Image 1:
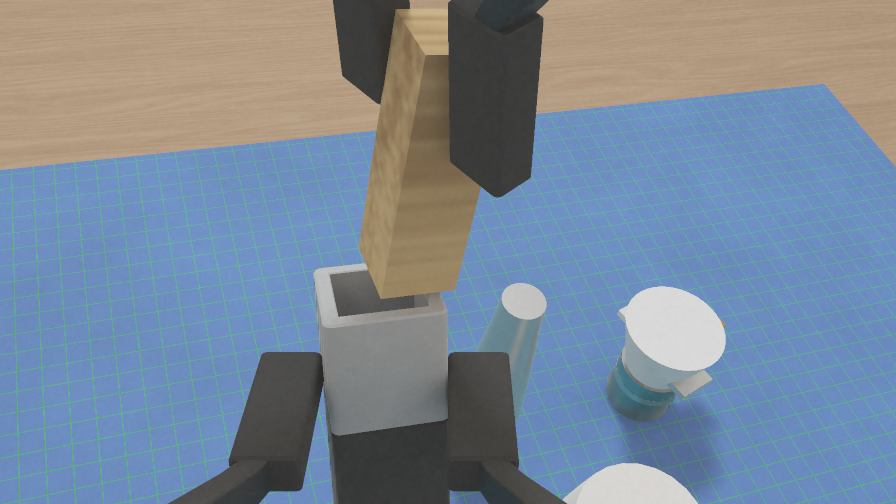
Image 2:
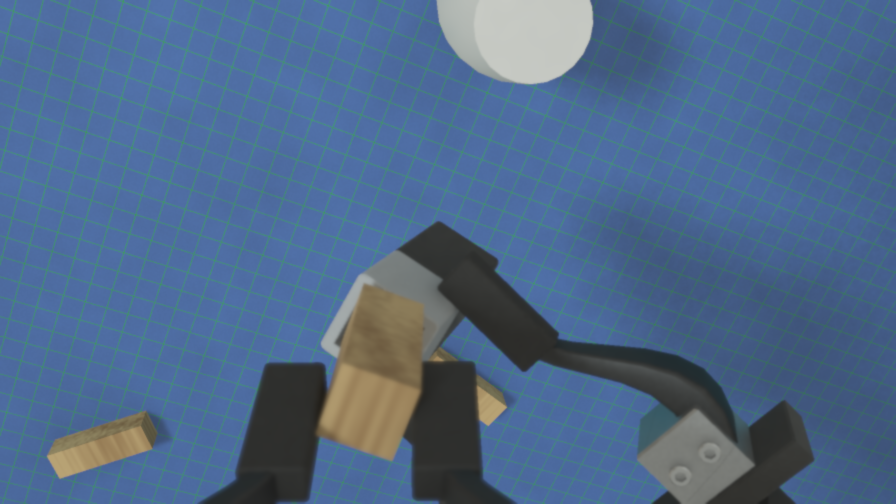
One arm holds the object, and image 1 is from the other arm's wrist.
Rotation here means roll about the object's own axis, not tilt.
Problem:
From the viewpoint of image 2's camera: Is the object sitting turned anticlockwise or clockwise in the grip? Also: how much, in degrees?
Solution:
21.1 degrees clockwise

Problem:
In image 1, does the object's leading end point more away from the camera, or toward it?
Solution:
away

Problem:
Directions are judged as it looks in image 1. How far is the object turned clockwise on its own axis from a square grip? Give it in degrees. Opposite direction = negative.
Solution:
21.1

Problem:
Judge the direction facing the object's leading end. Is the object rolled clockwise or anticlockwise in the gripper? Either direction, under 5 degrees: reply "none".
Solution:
anticlockwise
